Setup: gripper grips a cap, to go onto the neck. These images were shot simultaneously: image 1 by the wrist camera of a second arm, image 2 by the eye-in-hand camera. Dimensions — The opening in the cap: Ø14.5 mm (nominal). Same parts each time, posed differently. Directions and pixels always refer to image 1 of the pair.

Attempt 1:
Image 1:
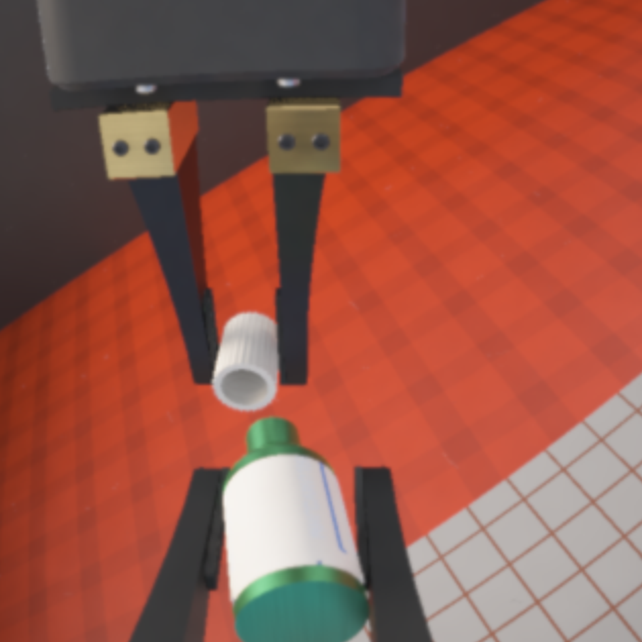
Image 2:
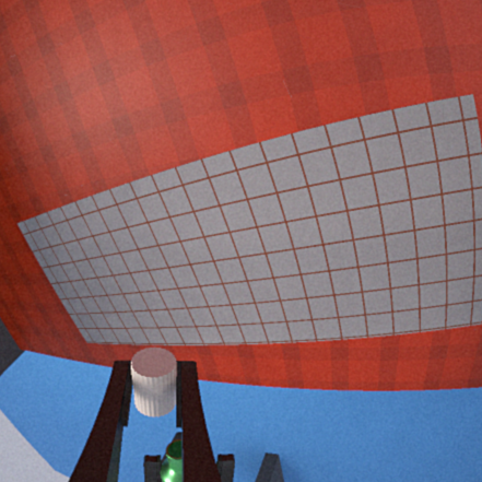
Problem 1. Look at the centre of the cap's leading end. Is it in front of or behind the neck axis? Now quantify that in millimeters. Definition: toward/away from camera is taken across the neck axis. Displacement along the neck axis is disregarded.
5.3 mm behind
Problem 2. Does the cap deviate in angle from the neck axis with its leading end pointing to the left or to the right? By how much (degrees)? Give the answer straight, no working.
10° left
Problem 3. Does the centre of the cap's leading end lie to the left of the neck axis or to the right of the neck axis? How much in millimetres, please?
6.0 mm left
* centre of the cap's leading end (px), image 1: (244, 387)
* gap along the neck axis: 30.9 mm

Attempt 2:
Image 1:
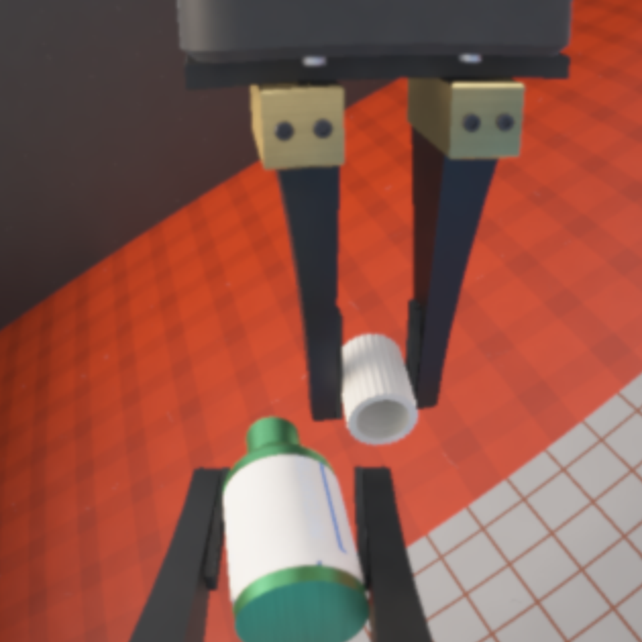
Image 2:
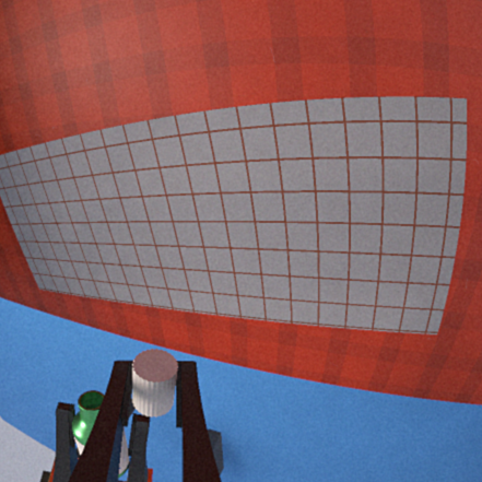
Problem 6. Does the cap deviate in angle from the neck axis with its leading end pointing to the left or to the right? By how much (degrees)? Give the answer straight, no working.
5° left
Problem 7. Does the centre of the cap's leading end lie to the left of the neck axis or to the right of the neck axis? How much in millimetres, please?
29.3 mm right
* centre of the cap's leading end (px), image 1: (382, 419)
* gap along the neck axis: 1.7 mm

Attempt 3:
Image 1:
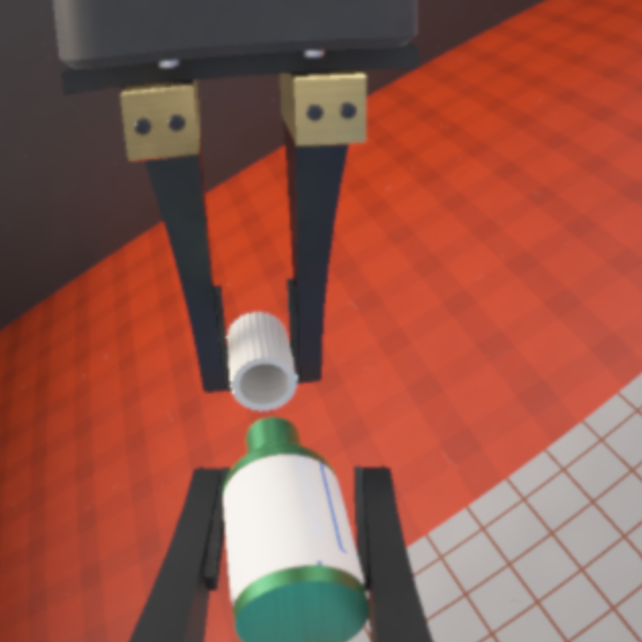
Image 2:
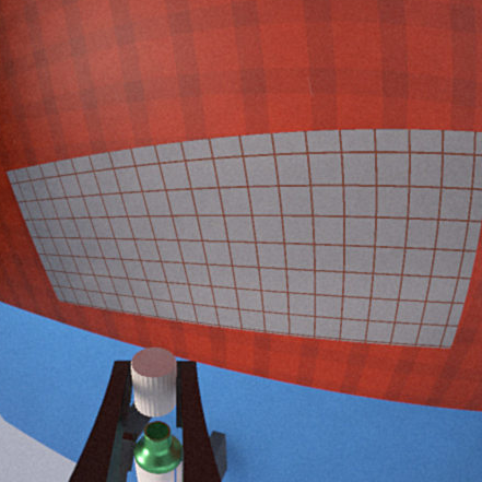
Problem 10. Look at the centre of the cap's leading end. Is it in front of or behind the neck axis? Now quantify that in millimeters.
0.0 mm
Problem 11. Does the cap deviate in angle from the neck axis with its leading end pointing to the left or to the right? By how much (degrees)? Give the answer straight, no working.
0°
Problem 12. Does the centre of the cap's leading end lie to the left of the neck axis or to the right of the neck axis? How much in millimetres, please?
0.0 mm
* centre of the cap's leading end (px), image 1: (264, 384)
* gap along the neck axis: 23.8 mm

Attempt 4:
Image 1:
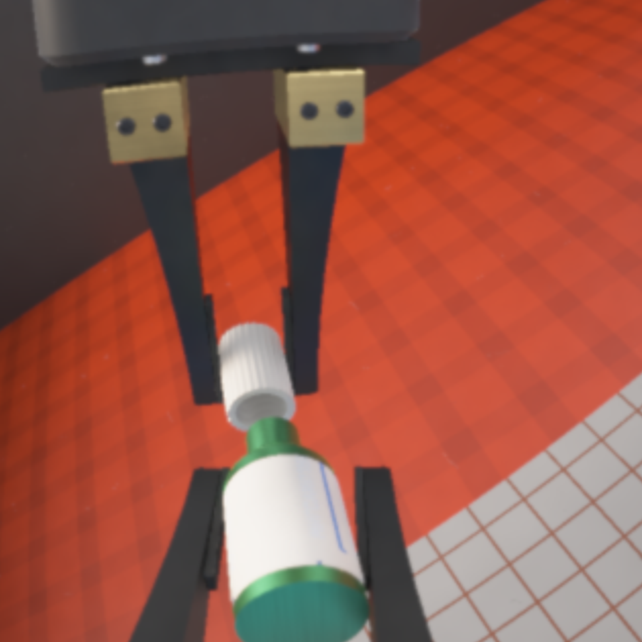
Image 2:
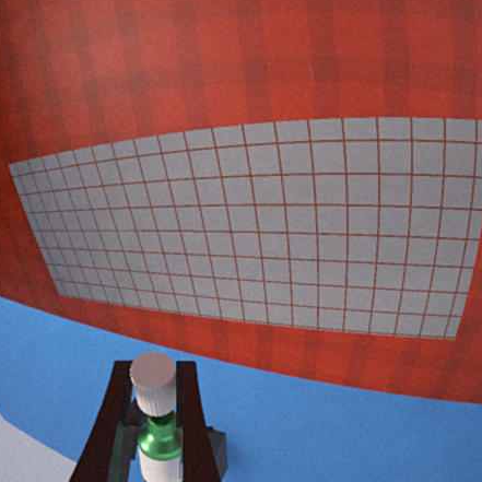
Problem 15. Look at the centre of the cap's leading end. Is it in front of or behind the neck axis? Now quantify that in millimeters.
0.6 mm behind
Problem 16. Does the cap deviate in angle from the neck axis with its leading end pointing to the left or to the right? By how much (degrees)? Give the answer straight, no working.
2° right
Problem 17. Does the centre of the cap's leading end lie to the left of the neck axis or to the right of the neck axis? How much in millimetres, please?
1.8 mm left
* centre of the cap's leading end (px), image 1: (261, 411)
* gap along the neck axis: 12.4 mm
